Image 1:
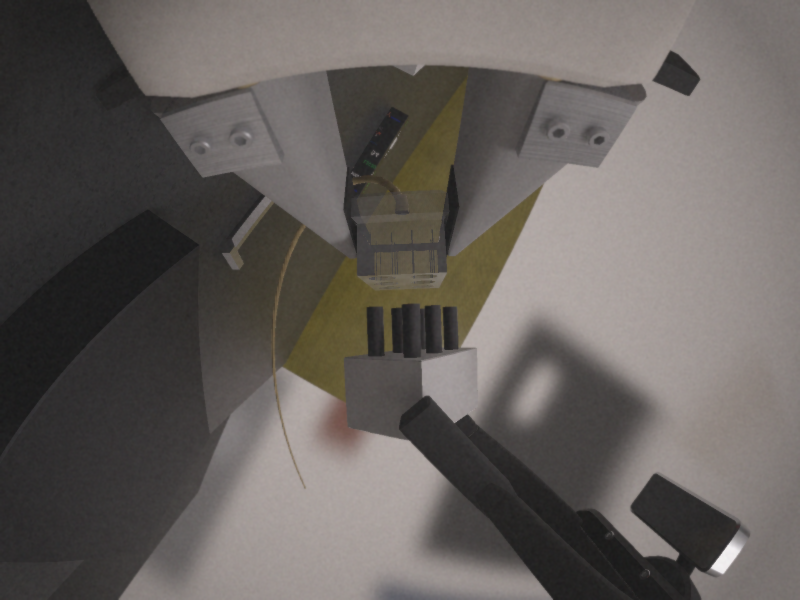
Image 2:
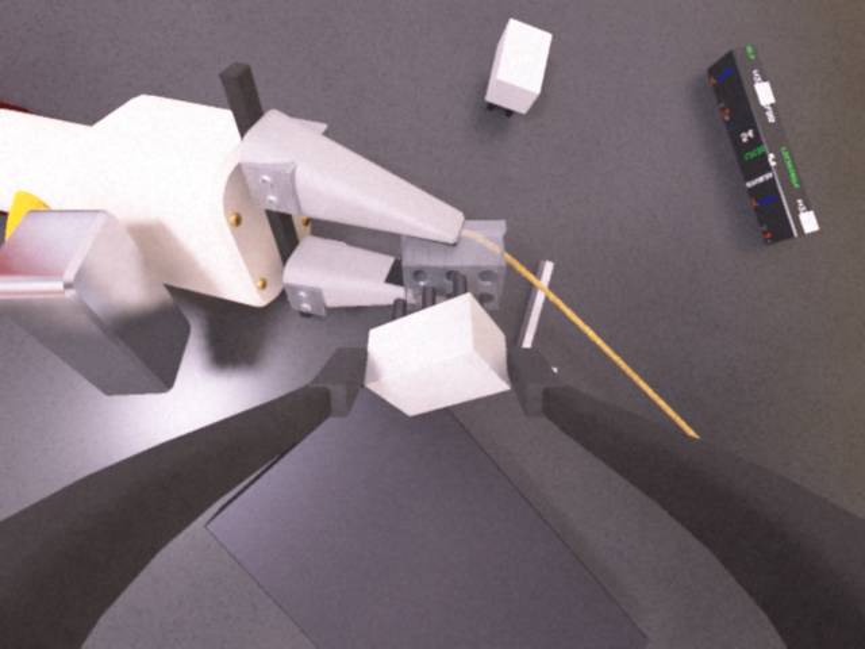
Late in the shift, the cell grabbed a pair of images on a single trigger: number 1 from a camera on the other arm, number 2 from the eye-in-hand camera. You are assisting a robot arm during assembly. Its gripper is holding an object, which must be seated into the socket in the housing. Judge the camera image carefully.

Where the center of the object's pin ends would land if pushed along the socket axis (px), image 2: (437, 283)
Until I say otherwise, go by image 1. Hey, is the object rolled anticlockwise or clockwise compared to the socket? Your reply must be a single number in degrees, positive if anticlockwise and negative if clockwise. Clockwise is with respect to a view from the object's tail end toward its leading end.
+31
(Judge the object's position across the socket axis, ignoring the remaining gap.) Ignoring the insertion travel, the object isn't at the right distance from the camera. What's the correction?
Move it farther from the camera.
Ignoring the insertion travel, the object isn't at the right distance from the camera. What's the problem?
It's too close to the camera.
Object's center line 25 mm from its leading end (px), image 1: (417, 388)
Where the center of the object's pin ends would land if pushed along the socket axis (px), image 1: (413, 280)
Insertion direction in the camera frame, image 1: [-0.03, -1.00, 0.08]
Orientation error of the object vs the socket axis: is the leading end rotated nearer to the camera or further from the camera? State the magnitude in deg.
0 degrees
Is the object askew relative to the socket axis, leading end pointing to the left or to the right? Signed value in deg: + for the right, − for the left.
0
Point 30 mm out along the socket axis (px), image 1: (408, 375)
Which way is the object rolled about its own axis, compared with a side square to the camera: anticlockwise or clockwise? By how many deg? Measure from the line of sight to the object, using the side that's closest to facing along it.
Anticlockwise, 31 degrees
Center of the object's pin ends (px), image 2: (437, 300)
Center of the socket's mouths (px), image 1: (404, 282)
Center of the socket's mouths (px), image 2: (453, 288)
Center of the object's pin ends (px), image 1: (415, 306)
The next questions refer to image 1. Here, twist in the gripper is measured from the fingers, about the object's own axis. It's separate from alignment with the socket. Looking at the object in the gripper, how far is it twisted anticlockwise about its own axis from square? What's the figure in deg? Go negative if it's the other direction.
+31
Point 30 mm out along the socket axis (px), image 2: (455, 357)
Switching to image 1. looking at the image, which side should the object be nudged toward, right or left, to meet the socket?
left
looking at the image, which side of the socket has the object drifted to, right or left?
right
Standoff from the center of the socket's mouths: 8 mm
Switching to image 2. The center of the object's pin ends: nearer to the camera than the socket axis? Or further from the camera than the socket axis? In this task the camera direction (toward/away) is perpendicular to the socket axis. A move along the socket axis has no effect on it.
Nearer
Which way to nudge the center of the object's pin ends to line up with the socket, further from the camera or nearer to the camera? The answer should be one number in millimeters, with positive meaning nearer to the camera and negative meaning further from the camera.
-3
